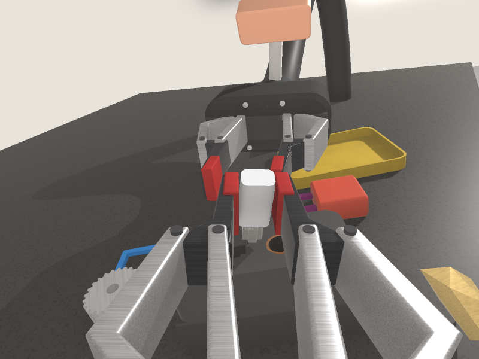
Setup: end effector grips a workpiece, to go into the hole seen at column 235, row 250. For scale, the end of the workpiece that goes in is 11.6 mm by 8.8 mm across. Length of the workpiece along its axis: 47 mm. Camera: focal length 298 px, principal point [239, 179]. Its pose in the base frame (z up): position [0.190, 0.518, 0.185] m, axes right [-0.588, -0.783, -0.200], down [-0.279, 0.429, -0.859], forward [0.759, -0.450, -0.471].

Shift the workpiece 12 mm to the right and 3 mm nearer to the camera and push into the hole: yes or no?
No. That move goes the wrong way. Swing the workpiece's back end 11° to the left and 17° further from the camera, pivoting on its tip. Shift the workpiece 12 mm to the left and 3 mm nearer to the camera. Then slide it straight in.
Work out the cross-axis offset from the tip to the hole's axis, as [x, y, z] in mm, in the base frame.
[2.4, 11.7, 0.0]
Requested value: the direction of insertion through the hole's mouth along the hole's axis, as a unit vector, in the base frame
[0.00, 0.00, -1.00]
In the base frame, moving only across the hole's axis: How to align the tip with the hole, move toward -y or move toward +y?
+y
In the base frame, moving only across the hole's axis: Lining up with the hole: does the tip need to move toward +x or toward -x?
+x
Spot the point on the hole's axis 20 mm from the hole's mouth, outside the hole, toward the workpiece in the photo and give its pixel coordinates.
[228, 224]
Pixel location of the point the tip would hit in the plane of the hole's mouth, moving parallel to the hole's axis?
[253, 242]
